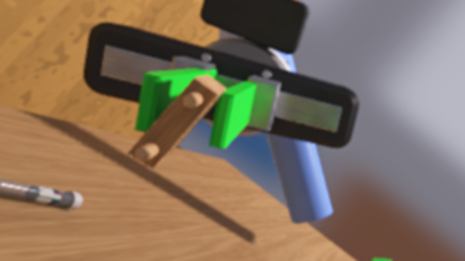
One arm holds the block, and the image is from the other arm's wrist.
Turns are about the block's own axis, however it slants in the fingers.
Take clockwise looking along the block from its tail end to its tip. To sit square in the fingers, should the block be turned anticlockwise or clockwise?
Clockwise

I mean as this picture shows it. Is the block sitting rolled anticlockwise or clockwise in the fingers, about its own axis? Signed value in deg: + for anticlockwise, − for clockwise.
-26.1

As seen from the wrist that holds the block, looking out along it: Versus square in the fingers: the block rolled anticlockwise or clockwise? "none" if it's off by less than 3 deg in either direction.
Anticlockwise
